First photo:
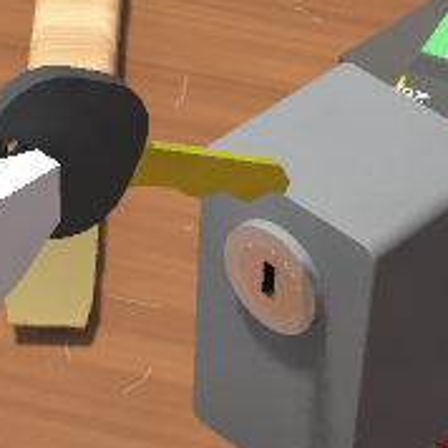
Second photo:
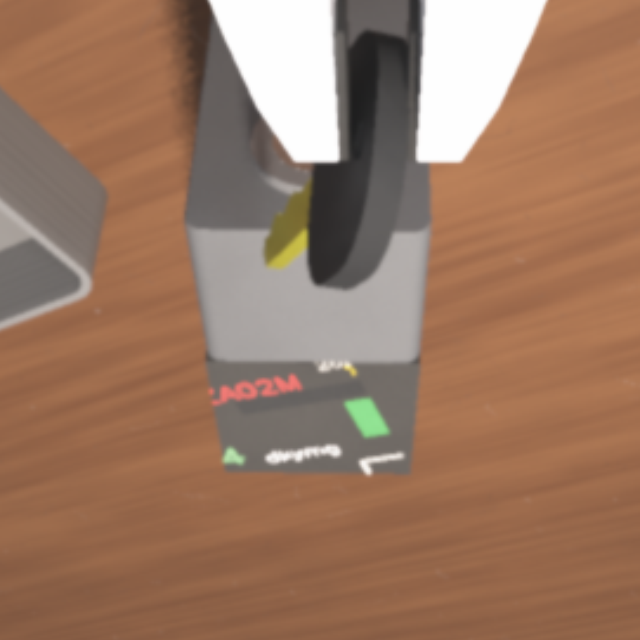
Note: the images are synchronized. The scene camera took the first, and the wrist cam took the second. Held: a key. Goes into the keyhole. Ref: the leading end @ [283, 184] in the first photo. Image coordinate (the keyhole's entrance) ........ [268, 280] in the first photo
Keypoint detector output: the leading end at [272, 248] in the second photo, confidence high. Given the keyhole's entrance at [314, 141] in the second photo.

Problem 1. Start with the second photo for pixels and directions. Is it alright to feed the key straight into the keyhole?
No. Tilt the key's rear end 14° to the left and 29° away from the viewer, pivoting on its leading end. Move the key 7.1 mm to the right and 24.7 mm away from the viewer. Then guide it straight in.

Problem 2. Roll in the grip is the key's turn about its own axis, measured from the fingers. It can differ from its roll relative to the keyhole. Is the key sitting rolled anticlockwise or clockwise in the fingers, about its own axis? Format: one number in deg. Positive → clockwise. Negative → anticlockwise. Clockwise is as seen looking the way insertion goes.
5
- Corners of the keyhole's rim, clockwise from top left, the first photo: [264, 259], [275, 267], [273, 301], [261, 293]
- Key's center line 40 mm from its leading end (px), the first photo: [62, 154]
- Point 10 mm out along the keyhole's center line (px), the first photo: [225, 310]
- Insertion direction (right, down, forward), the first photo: [0.67, -0.47, 0.58]
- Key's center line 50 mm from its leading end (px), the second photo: [381, 137]
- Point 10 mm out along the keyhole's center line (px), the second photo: [313, 91]
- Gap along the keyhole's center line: 4.0 mm
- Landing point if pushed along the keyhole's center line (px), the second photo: [273, 266]
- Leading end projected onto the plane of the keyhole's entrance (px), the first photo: [301, 172]

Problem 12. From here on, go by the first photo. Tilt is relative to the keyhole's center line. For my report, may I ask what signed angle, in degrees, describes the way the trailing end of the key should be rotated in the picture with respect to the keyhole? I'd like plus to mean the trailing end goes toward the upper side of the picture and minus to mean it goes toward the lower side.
-29°

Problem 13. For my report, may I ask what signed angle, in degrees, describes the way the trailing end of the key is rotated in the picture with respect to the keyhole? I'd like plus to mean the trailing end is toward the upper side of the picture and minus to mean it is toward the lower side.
+29°
